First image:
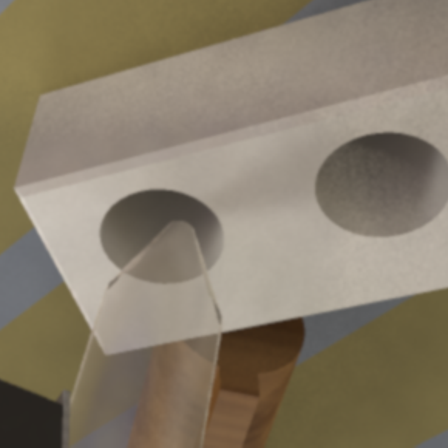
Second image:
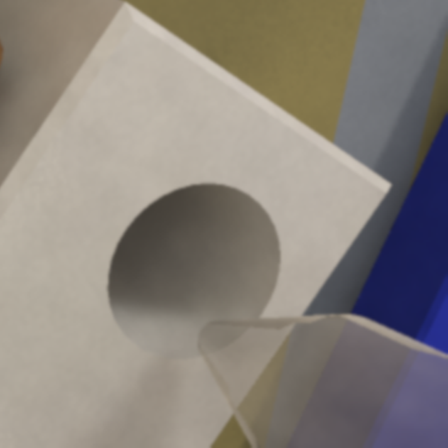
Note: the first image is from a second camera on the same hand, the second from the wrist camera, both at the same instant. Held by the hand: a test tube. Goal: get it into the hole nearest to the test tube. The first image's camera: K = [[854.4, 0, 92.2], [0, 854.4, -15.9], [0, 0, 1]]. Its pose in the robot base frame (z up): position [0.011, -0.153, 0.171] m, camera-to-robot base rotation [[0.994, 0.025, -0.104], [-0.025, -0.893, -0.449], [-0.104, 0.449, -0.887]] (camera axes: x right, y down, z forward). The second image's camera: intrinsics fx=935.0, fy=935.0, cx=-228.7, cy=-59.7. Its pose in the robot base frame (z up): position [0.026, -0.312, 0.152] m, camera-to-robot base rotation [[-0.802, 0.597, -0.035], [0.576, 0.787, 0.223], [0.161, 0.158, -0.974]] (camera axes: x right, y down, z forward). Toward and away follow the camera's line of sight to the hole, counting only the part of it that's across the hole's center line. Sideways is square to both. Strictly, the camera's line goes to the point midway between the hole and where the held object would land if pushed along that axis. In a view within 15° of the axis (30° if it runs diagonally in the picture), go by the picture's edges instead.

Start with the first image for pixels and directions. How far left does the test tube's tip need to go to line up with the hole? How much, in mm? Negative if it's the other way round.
+3
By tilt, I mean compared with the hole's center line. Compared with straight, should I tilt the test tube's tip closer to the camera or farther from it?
Farther from the camera.
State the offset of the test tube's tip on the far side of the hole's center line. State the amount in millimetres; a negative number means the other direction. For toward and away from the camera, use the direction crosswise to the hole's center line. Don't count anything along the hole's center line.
-5
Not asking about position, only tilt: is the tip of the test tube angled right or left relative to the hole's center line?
right
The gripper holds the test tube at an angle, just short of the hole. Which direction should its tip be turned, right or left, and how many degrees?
Left, 9 degrees
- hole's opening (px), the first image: (161, 238)
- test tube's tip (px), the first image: (180, 230)
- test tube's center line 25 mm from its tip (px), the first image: (143, 390)
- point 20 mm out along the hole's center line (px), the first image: (156, 351)
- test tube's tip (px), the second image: (214, 341)
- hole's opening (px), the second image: (195, 272)
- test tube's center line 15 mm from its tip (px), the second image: (347, 418)
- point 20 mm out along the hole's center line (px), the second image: (353, 405)
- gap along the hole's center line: 3 mm
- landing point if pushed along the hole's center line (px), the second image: (195, 322)
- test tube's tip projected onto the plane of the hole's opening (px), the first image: (181, 215)
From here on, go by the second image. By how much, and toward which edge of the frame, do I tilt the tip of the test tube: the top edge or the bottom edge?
10° toward the top edge
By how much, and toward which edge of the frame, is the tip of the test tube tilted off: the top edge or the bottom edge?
10° toward the bottom edge
